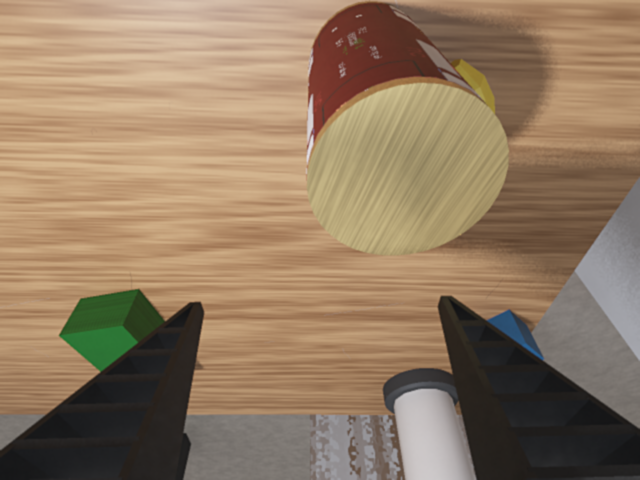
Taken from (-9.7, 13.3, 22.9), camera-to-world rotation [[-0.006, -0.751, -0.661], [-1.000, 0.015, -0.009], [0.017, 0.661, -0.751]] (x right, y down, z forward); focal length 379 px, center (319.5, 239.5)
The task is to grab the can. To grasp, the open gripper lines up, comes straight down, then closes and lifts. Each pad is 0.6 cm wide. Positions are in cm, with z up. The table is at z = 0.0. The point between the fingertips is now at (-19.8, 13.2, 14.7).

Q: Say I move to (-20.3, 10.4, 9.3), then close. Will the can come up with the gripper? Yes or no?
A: No
